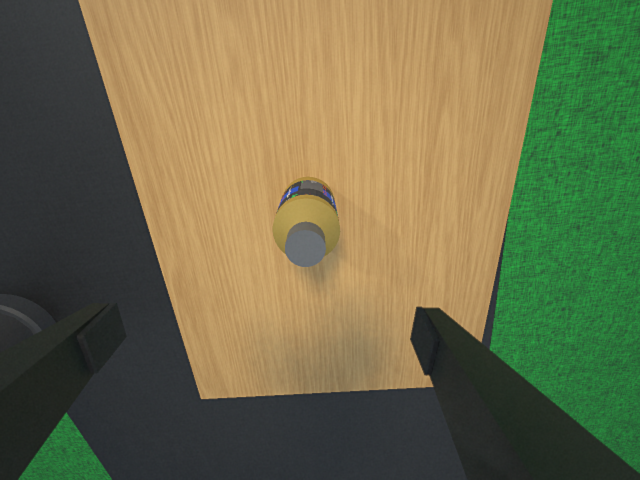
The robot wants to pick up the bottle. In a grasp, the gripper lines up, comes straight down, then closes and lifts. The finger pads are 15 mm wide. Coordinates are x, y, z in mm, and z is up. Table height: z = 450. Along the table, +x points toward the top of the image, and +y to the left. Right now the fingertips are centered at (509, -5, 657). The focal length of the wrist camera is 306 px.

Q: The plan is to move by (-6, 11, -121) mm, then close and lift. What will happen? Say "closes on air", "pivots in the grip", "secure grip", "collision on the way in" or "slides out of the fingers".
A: slides out of the fingers

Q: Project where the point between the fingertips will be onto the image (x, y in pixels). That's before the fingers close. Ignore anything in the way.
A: (277, 218)

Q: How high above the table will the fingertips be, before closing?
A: 86 mm

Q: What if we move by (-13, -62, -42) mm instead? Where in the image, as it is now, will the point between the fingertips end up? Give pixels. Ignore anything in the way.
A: (408, 285)

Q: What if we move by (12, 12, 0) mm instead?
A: (231, 293)
